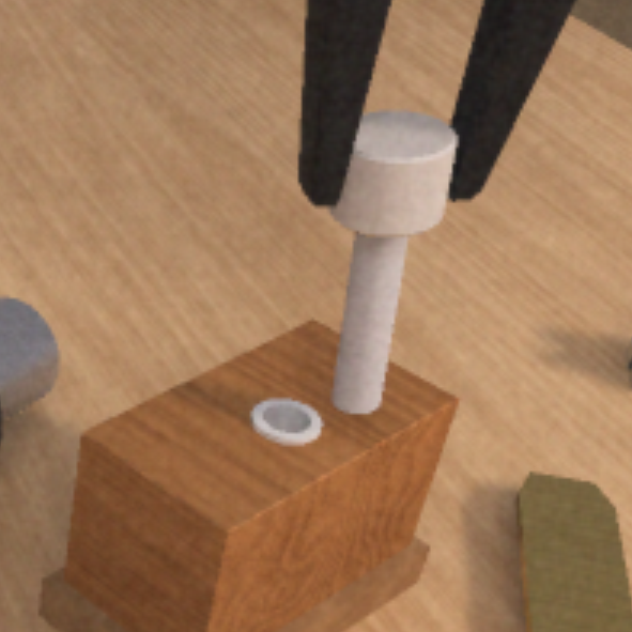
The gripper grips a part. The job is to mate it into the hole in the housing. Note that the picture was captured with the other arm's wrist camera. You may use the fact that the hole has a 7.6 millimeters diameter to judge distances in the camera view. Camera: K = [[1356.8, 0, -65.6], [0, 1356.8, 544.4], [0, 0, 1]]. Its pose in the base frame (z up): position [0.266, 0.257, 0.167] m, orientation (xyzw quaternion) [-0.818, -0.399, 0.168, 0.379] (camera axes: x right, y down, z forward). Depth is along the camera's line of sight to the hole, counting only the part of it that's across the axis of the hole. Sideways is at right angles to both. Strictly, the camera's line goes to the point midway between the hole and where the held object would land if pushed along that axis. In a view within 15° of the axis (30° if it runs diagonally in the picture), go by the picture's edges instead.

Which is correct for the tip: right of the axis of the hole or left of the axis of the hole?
right
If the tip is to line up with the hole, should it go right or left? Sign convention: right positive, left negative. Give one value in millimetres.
-9.4
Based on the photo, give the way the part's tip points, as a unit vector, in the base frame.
[0.06, 0.09, -0.99]
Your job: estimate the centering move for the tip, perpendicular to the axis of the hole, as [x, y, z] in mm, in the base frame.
[-7.9, -5.2, 0.0]
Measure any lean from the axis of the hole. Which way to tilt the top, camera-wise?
Away from the camera.
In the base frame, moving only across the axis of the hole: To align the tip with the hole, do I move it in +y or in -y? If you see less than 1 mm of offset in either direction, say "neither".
-y
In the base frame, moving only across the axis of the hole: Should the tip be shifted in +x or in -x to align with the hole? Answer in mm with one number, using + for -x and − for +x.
7.9
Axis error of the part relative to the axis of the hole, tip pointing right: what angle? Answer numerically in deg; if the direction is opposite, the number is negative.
6
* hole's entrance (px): (286, 418)
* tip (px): (355, 400)
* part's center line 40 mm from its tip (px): (393, 158)
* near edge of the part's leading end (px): (352, 413)
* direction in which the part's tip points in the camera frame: [0.08, 0.75, 0.66]
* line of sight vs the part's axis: 55 deg
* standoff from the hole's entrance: 5.9 mm
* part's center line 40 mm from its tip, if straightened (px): (424, 156)
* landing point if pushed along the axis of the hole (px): (347, 430)
